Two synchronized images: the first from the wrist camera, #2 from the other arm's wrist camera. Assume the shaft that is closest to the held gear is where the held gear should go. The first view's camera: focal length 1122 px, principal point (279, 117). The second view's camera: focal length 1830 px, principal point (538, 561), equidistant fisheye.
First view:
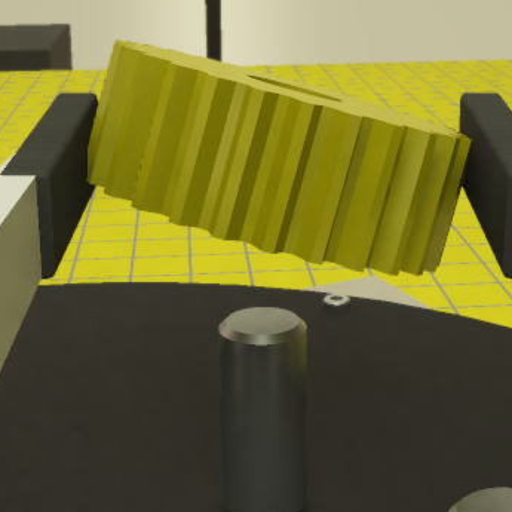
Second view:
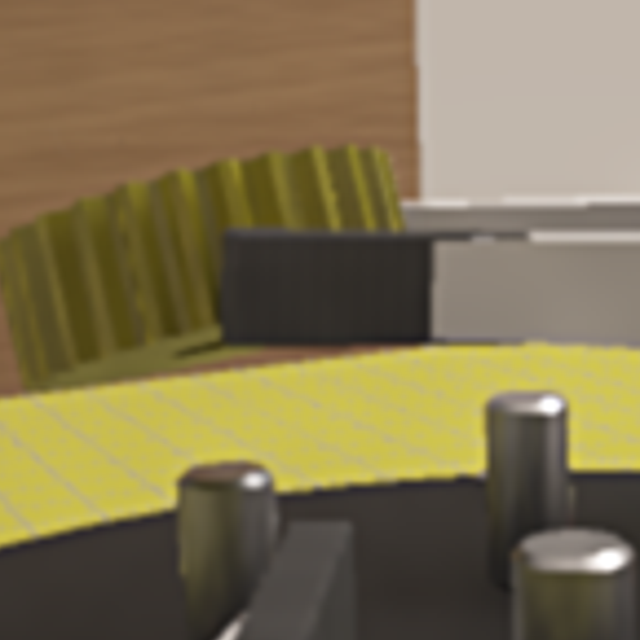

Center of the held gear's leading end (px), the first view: (260, 213)
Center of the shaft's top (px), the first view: (262, 320)
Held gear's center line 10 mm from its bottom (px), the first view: (279, 144)
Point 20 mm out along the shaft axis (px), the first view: (260, 184)
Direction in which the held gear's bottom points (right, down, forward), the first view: [-0.26, 0.96, 0.08]
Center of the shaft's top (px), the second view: (224, 470)
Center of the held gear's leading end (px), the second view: (223, 343)
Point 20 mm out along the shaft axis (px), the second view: (214, 313)
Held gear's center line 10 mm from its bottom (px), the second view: (205, 266)
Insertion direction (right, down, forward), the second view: [0.02, 0.96, 0.28]
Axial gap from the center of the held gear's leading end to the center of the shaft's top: 16.1 mm
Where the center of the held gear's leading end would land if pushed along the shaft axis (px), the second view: (231, 469)
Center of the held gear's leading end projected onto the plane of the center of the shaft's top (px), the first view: (262, 322)

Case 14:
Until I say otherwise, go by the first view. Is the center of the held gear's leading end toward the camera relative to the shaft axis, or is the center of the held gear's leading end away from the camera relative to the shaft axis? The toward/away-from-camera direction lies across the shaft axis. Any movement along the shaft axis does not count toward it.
Toward

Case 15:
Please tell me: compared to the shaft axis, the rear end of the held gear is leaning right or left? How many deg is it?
15.9° right

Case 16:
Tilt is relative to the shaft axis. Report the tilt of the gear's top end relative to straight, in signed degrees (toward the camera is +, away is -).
-6.7°

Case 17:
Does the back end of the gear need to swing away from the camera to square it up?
No
